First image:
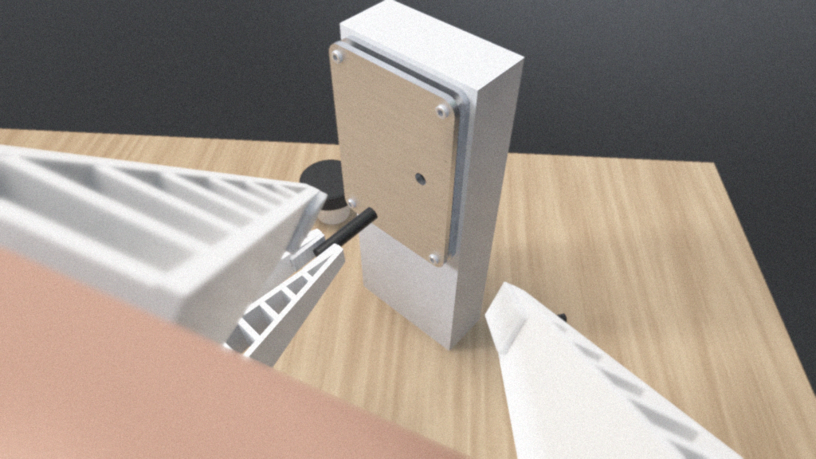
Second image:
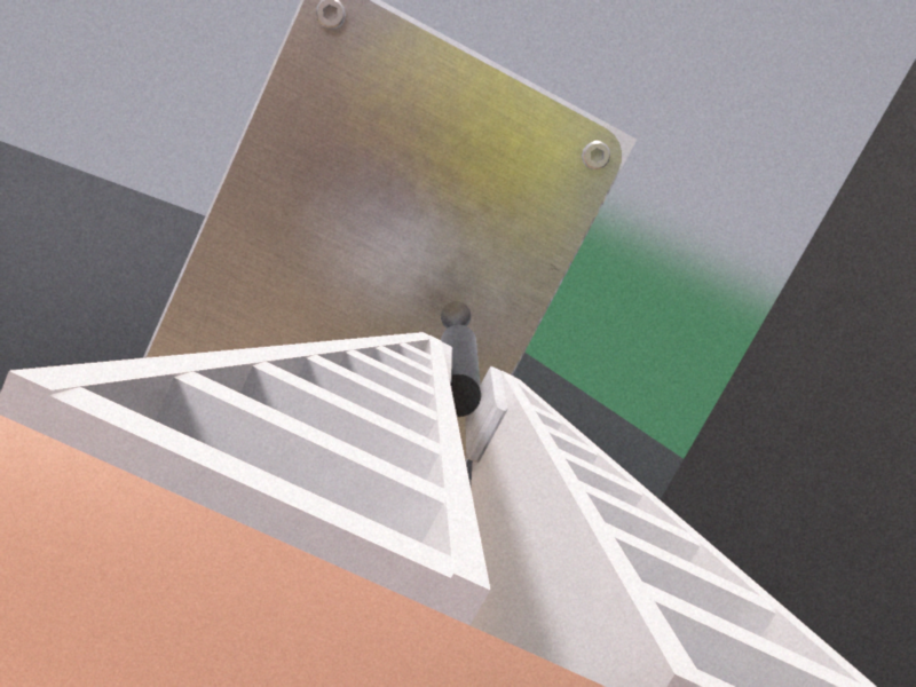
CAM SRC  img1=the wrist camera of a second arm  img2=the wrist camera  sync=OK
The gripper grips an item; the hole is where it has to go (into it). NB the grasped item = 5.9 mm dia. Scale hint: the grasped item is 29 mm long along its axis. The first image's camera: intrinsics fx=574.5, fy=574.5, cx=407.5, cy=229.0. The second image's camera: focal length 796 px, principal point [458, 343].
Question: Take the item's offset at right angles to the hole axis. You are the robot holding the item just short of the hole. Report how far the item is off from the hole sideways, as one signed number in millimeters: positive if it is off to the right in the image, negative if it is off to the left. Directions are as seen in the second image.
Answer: -0.9 mm
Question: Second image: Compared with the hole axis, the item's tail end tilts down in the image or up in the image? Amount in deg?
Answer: 2° down
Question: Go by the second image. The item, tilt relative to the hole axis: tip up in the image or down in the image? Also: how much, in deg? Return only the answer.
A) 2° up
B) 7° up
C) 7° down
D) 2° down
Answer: A
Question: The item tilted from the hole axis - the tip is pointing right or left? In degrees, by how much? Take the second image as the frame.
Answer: 3° right
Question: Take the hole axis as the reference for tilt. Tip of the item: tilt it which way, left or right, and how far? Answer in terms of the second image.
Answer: 3° to the left
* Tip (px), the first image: [372, 212]
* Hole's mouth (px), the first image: [420, 179]
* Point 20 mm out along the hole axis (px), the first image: [388, 203]
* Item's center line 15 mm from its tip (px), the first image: [345, 234]
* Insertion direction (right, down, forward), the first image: [0.67, -0.55, 0.50]
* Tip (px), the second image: [458, 341]
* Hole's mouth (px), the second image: [455, 316]
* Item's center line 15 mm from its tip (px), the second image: [458, 366]
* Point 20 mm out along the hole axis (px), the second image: [461, 335]
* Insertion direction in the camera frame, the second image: [-0.05, -0.20, 0.98]
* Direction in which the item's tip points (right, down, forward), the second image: [0.00, -0.24, 0.97]
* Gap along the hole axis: 28.5 mm
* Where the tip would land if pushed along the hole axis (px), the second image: [451, 313]
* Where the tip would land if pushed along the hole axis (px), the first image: [418, 177]
